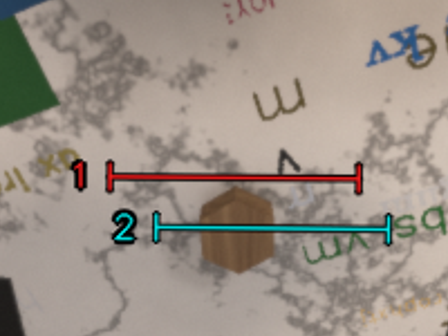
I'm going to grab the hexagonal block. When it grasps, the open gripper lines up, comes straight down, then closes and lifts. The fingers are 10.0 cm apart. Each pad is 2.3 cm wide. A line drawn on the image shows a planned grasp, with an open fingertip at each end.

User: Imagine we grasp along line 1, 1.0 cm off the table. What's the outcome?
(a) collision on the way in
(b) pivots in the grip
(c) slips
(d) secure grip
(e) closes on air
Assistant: c
